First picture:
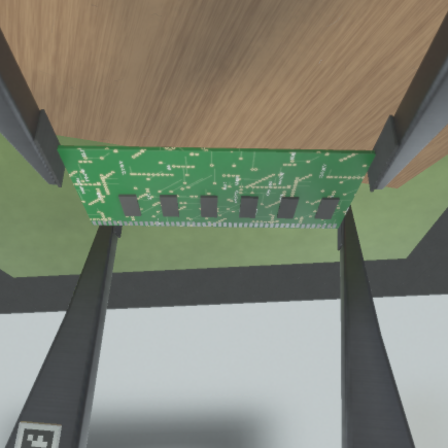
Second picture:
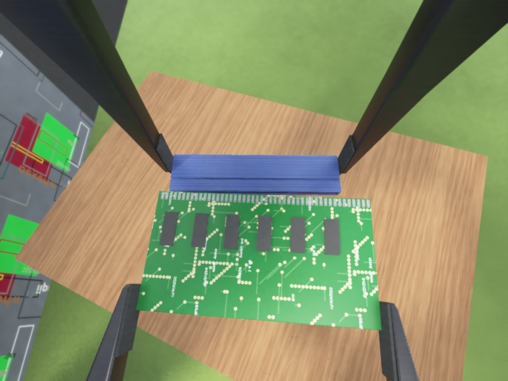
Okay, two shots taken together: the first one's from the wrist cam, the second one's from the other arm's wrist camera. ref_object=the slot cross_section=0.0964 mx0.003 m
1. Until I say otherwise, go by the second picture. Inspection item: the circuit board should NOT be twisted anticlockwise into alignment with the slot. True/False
True
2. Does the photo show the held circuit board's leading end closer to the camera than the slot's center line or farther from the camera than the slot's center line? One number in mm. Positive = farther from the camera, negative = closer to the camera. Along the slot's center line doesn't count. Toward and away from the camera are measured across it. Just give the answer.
-33.7
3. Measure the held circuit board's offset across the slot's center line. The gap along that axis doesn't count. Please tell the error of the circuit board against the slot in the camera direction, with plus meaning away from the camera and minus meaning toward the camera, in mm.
-33.7 mm
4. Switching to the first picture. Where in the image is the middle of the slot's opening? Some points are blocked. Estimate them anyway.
(229, 169)
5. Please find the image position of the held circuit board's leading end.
(215, 225)
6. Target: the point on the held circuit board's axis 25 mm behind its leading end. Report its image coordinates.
(216, 193)
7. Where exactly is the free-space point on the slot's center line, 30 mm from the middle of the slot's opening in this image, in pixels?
(227, 127)
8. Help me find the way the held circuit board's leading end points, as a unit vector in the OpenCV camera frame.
[-0.02, 0.47, 0.88]
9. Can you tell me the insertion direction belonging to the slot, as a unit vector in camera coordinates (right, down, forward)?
[0.04, 0.47, 0.88]
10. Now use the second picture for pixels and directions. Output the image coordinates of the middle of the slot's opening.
(255, 193)
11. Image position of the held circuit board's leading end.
(261, 195)
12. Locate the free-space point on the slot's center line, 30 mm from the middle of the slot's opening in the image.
(254, 244)
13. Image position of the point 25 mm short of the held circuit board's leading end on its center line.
(257, 251)
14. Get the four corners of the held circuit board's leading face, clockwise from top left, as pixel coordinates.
(164, 190), (364, 198), (363, 199), (165, 192)
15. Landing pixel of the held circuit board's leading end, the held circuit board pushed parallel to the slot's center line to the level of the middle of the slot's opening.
(261, 170)
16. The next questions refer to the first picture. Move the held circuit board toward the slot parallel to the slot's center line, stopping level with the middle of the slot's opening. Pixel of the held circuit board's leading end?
(217, 238)
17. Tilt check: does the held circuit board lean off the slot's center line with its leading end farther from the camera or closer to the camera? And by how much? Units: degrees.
0°
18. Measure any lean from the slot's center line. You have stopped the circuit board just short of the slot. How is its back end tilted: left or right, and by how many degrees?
Right, 3°
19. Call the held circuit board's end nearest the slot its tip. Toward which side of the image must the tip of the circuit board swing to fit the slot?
Right
